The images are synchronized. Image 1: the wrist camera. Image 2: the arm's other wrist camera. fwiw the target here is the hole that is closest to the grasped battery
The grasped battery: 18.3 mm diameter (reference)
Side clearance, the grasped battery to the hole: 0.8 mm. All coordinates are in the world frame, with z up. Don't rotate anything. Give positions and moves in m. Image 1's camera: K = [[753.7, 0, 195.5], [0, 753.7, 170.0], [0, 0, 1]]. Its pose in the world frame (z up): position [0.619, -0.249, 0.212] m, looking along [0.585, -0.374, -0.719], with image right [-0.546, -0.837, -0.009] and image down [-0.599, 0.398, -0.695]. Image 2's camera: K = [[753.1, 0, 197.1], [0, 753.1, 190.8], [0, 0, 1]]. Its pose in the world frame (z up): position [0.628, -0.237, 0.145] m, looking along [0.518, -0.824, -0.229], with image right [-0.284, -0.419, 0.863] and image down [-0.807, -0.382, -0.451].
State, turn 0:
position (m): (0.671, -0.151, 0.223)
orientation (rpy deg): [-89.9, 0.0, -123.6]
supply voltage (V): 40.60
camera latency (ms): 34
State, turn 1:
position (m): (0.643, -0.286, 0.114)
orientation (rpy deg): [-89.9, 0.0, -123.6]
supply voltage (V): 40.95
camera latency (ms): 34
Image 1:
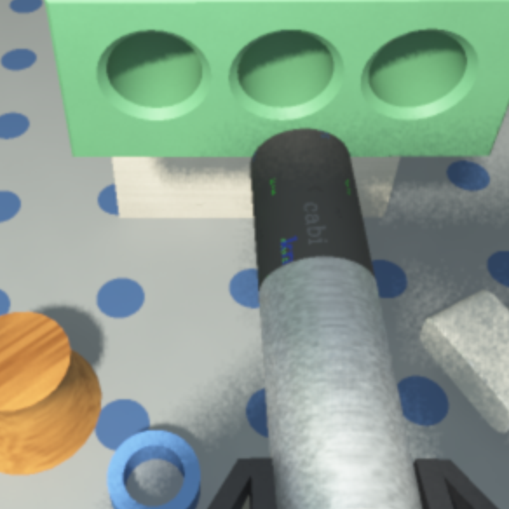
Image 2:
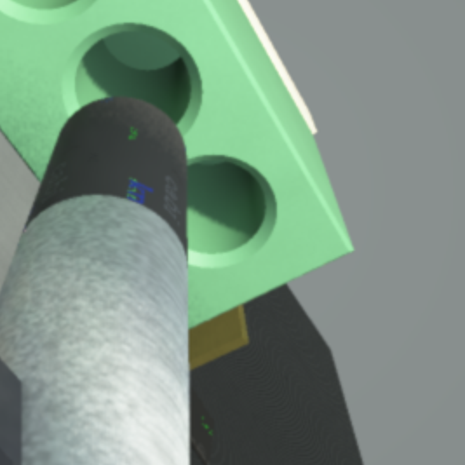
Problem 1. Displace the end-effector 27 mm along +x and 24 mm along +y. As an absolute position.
(0.670, -0.262, 0.114)
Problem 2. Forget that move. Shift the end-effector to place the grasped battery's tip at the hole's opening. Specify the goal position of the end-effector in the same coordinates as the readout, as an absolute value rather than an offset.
(0.664, -0.299, 0.114)
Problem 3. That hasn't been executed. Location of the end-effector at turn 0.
(0.671, -0.151, 0.223)
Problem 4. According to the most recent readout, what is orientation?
[-89.9, 0.0, -123.6]
